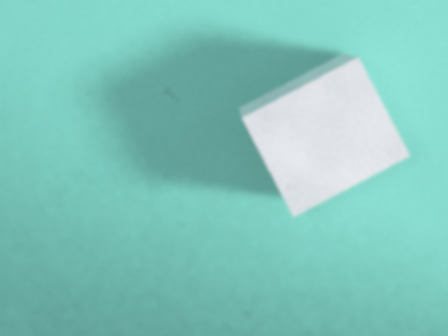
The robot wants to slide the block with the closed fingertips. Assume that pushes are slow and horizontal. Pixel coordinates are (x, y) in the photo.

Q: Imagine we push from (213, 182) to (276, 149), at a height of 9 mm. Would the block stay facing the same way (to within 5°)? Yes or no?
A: Yes
